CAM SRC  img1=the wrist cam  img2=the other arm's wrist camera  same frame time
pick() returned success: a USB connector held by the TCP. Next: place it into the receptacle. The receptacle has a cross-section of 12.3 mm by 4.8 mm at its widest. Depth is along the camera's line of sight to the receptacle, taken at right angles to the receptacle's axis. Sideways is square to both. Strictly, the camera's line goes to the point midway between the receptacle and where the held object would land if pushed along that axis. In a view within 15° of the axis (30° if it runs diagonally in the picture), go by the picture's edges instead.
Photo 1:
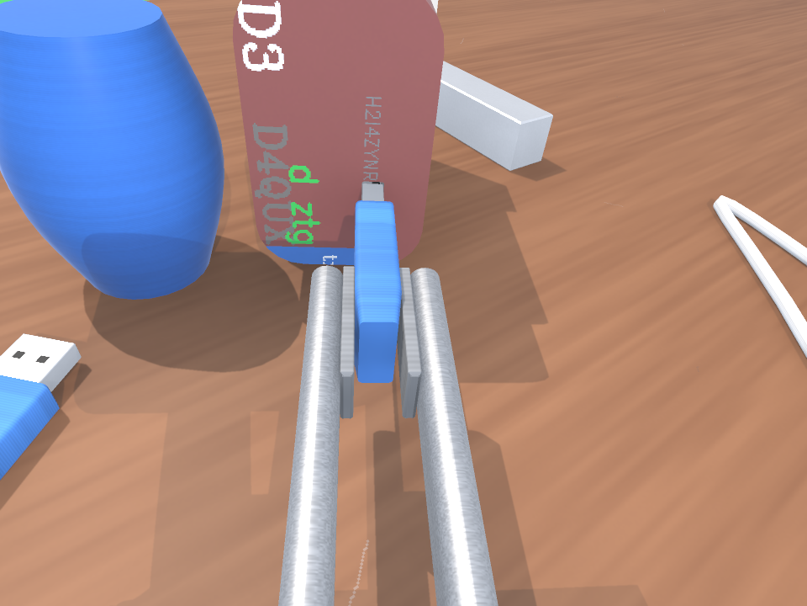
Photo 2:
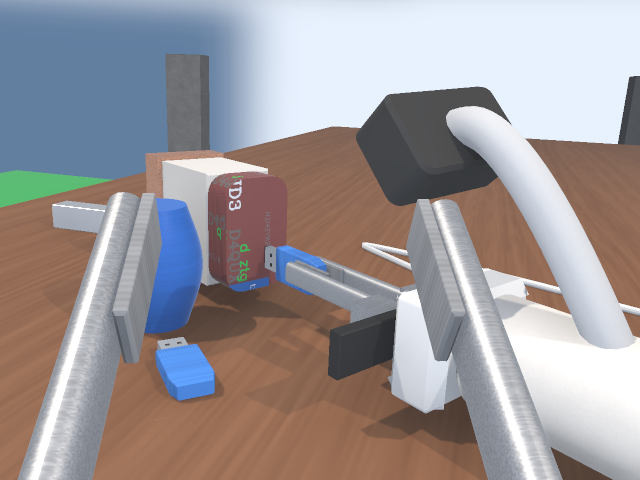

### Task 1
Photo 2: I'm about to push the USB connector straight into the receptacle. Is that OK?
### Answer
Yes. It's lined up and straight, so slide it straight in.
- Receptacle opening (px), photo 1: (372, 206)
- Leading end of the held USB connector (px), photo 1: (371, 207)
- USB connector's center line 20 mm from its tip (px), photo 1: (373, 261)
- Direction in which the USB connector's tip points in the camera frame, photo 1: [-0.06, -0.67, 0.74]
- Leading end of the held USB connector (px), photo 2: (268, 256)
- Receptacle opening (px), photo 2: (268, 256)
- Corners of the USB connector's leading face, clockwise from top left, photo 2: (265, 246), (271, 245), (271, 266), (264, 267)
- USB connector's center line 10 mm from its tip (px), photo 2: (279, 261)
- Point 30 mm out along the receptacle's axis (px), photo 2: (302, 271)
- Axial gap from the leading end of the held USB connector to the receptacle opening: 0.2 mm
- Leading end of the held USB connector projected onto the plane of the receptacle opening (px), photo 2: (268, 256)
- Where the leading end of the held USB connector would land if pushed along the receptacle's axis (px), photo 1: (371, 206)
